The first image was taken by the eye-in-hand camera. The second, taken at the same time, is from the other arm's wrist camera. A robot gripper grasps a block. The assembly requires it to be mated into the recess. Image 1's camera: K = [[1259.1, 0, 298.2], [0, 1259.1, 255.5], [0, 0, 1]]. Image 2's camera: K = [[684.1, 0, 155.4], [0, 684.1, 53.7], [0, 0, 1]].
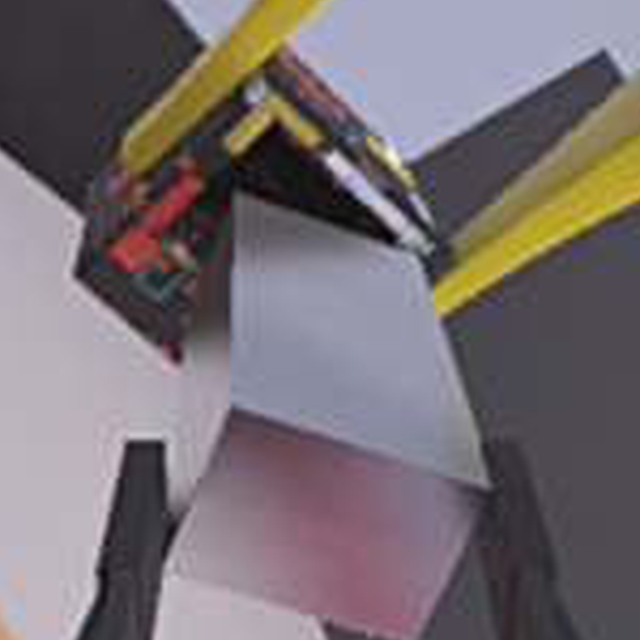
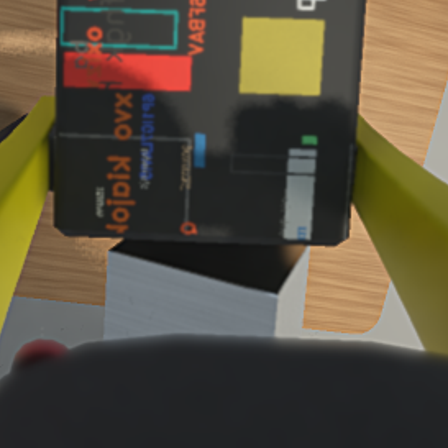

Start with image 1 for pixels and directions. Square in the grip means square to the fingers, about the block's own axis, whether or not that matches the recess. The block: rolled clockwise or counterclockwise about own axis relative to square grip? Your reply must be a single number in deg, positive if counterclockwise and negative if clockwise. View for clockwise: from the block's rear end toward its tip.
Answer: -21
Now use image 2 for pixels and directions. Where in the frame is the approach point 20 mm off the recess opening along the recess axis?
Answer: (189, 288)
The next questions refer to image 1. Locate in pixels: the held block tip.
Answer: (301, 287)
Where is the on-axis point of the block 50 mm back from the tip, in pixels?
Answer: (313, 408)
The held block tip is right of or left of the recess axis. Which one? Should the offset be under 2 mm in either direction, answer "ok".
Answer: ok
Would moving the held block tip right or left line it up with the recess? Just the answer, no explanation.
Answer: Left
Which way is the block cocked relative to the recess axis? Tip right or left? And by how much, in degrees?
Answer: Right, 3 deg
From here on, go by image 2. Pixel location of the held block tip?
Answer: (212, 246)
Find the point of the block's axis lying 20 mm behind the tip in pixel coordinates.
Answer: (206, 326)
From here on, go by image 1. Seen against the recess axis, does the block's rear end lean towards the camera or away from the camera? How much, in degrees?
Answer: 0 deg
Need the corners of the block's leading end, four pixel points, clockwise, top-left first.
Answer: (235, 192), (418, 256), (363, 376), (186, 317)
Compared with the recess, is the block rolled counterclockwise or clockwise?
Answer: Counterclockwise
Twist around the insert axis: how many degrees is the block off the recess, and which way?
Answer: 24°, counterclockwise
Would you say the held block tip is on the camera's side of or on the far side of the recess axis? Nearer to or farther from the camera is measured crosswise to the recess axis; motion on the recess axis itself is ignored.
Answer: Far side
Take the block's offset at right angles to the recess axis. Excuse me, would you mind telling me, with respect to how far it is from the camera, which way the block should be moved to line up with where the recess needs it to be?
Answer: Nearer the camera
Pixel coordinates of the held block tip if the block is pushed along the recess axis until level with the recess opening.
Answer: (297, 267)
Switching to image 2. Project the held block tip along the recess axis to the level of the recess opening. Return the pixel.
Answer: (214, 201)
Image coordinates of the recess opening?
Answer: (193, 204)
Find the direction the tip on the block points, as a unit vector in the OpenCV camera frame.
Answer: [0.06, -0.98, -0.16]
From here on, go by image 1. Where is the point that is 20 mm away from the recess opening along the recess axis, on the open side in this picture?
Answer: (295, 283)
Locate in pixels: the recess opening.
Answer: (287, 246)
